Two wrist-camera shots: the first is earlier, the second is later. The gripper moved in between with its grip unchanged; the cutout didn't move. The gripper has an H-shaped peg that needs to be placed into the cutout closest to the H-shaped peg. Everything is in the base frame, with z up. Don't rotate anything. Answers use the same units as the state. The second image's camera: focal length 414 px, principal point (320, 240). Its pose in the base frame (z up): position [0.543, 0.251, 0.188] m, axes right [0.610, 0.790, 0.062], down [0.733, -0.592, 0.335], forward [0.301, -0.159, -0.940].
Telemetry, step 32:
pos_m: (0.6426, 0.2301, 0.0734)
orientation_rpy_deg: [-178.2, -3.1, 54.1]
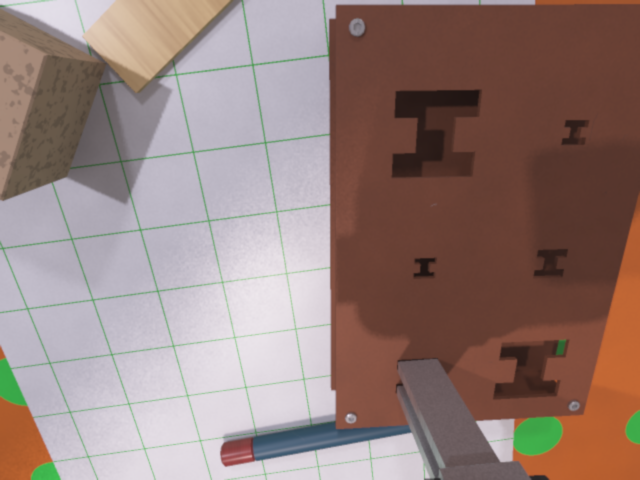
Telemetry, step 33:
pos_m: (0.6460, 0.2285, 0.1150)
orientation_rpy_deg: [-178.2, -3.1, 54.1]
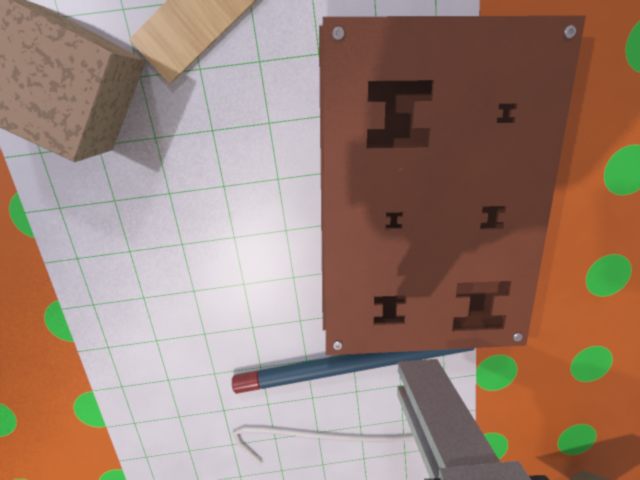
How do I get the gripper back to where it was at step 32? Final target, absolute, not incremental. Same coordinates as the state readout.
(0.6426, 0.2301, 0.0734)
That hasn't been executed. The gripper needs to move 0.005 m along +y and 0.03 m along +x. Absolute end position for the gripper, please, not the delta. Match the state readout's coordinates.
(0.6760, 0.2335, 0.1150)
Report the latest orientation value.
[-178.2, -3.1, 54.1]
